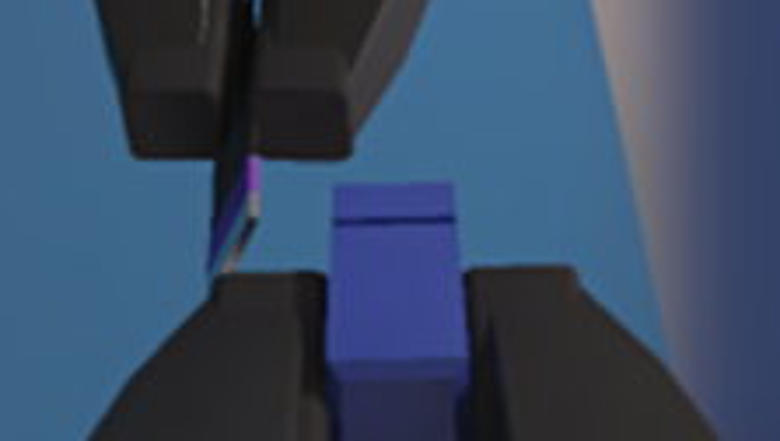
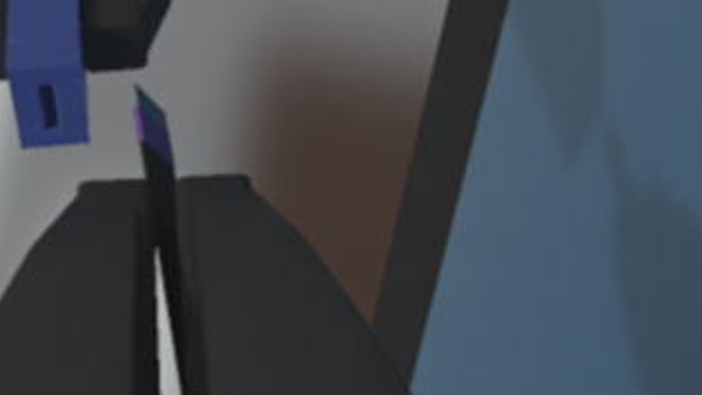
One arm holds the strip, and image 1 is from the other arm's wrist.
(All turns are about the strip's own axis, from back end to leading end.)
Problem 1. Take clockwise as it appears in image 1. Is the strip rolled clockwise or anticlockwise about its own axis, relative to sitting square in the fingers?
Clockwise

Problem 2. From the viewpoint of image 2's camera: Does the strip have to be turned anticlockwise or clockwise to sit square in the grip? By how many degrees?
Clockwise, 26 deg

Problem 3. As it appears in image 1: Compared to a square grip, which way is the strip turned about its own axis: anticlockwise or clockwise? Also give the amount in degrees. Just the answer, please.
Clockwise, 26 deg
